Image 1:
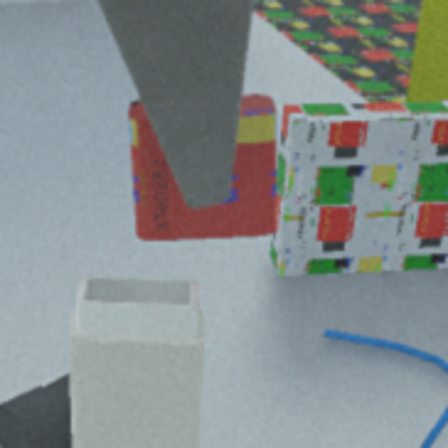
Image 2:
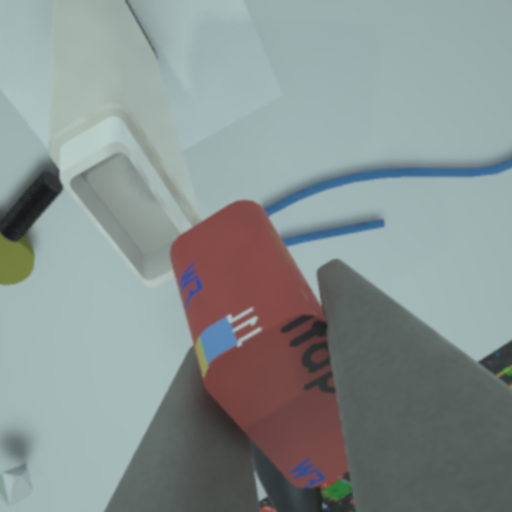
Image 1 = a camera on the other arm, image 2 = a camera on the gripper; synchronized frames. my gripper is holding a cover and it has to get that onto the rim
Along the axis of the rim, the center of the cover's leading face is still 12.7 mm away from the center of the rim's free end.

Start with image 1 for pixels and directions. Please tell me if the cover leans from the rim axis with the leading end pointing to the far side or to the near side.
Near side
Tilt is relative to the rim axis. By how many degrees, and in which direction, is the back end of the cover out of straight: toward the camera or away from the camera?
3.9°, away from the camera
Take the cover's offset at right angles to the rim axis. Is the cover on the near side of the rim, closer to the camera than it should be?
No
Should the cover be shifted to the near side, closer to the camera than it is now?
Yes
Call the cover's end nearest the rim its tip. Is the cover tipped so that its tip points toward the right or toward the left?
Its tip points toward the right.
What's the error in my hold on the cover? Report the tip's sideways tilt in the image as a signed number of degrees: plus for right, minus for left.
4.0°
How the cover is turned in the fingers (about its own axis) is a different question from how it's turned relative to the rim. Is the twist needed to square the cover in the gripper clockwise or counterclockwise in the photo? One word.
counterclockwise
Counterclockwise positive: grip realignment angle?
+8.2°
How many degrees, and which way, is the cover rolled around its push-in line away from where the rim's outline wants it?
2.6° counterclockwise.
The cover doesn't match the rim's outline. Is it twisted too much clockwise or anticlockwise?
anticlockwise
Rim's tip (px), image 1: [138, 291]
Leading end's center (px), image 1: [205, 225]
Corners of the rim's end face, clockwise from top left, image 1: [80, 276], [198, 280], [198, 307], [75, 302]
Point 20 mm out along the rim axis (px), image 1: [139, 223]
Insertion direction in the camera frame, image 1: [-0.04, 0.85, 0.52]
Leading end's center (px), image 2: [253, 289]
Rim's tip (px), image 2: [136, 222]
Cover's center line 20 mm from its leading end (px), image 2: [283, 358]
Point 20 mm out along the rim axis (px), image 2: [146, 290]
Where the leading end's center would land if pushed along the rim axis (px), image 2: [239, 248]
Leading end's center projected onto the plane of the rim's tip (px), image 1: [203, 266]
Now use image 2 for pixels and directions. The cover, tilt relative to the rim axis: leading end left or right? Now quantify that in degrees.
2.5 deg left
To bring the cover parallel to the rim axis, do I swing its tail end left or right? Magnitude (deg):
2.5 deg left
